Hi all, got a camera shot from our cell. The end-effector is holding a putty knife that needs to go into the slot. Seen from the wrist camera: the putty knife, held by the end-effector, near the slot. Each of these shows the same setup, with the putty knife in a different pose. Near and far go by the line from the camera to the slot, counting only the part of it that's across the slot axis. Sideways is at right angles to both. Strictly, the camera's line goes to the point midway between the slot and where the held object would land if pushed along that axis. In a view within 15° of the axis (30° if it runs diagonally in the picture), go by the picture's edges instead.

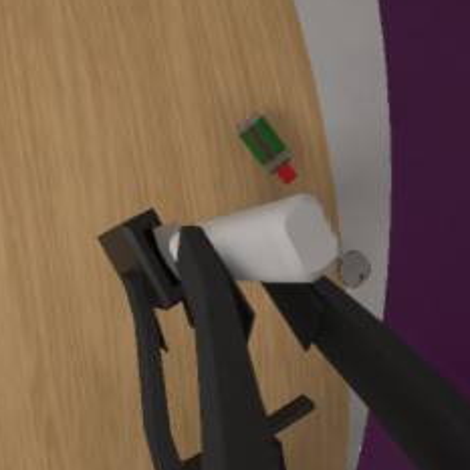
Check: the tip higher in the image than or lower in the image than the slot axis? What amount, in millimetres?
0.2 mm higher

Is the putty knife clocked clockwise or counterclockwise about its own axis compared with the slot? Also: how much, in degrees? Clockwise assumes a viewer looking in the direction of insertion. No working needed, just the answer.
0°

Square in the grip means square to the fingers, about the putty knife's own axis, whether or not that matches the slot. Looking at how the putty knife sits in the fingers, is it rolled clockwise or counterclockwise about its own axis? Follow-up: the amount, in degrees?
27° counterclockwise

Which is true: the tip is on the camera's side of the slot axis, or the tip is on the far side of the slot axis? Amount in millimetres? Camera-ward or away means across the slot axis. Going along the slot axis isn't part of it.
1.0 mm to the camera's side

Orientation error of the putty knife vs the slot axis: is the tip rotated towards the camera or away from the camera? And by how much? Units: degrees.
0°

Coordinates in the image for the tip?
(164, 256)

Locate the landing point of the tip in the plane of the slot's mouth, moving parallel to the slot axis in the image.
(160, 256)

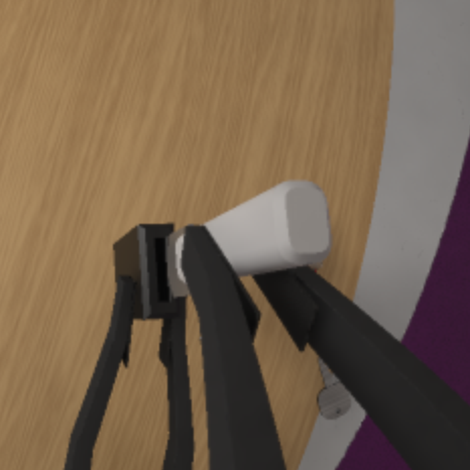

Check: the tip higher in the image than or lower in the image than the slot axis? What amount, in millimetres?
0.0 mm

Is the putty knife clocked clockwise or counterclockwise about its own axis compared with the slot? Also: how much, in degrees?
0°

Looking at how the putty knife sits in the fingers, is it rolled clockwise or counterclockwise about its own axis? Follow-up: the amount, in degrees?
0°

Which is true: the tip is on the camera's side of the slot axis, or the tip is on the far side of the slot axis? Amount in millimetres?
0.0 mm

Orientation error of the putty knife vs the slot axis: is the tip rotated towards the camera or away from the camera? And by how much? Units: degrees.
0°

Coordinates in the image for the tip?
(168, 267)

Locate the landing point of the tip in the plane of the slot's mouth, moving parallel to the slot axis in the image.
(162, 269)

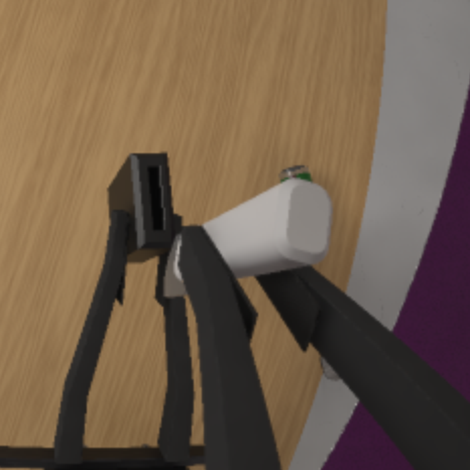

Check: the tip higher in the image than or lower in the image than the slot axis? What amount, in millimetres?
27.1 mm lower

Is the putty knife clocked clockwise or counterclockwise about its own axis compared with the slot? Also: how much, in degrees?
15° clockwise

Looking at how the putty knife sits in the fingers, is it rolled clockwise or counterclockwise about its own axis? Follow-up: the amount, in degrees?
15° clockwise

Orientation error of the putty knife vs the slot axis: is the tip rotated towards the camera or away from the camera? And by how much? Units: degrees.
0°

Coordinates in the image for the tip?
(167, 268)

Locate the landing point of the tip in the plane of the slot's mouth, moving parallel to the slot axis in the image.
(167, 268)

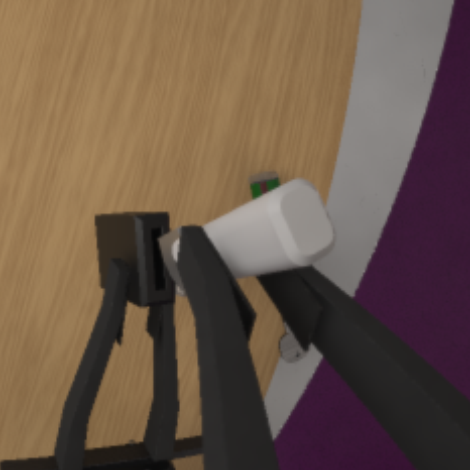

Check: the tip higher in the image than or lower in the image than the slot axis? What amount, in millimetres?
2.5 mm lower

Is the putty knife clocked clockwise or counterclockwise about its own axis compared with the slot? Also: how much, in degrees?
18° counterclockwise

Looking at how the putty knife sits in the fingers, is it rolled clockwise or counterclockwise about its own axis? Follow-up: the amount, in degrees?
22° counterclockwise

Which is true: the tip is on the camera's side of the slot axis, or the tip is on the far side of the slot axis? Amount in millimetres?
2.3 mm to the camera's side

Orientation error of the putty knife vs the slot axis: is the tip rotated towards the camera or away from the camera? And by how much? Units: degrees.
10° away

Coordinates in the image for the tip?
(168, 267)

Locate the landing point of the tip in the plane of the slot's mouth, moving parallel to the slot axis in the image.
(152, 263)

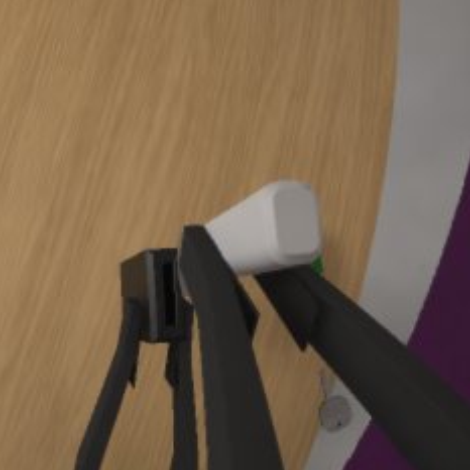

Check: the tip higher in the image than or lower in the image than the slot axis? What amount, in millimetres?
10.2 mm higher

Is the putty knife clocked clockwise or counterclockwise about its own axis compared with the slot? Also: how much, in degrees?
0°

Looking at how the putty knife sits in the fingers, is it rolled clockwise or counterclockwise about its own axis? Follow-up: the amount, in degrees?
0°

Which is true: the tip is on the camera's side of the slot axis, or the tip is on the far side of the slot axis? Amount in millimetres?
2.4 mm to the far side

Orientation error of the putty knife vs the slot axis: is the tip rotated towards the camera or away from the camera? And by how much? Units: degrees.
4° away

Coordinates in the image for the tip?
(178, 267)

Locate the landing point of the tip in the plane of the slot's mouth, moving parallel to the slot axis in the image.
(170, 269)

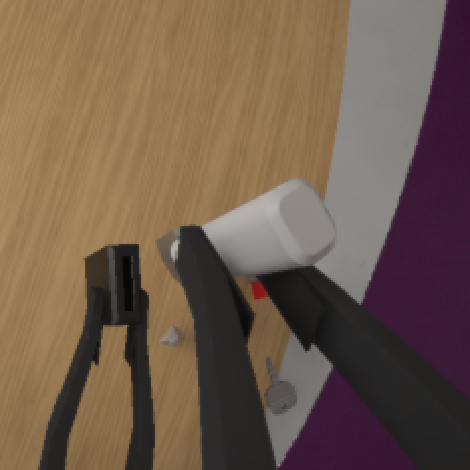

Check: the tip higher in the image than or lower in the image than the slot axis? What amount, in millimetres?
2.6 mm higher

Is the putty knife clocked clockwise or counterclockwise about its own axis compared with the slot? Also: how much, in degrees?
29° counterclockwise

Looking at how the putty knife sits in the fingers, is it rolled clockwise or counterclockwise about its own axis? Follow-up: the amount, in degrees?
29° counterclockwise

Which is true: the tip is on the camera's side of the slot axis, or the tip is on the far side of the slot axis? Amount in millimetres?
2.9 mm to the far side

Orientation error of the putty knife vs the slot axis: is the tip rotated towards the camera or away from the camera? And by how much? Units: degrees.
4° away

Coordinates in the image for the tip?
(168, 267)

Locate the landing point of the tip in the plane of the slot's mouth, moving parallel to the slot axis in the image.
(132, 277)

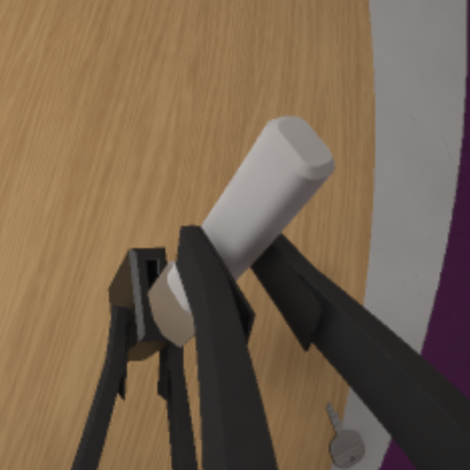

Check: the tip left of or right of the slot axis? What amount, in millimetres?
2.0 mm left

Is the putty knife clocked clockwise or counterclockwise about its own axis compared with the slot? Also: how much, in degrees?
22° counterclockwise

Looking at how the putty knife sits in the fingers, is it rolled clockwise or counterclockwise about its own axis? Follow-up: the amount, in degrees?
23° counterclockwise

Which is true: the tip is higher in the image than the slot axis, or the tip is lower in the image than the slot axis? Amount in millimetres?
17.5 mm lower

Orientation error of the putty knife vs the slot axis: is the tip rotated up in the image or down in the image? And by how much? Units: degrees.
10° down

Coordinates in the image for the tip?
(159, 326)

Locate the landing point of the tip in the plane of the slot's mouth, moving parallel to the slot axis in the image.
(153, 331)

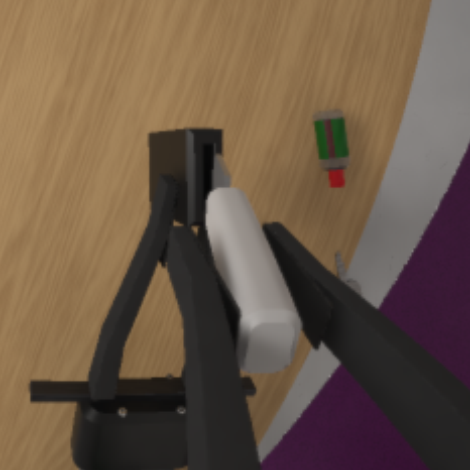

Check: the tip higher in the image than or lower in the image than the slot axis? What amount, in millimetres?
0.0 mm

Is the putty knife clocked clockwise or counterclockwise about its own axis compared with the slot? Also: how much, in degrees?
1° counterclockwise

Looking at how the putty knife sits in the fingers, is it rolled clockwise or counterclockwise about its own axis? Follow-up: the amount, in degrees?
3° counterclockwise

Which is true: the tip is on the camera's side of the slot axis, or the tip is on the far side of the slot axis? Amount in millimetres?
0.0 mm

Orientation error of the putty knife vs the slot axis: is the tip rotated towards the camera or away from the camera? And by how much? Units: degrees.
11° away

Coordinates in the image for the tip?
(214, 177)

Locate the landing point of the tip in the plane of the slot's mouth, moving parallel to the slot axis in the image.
(209, 176)
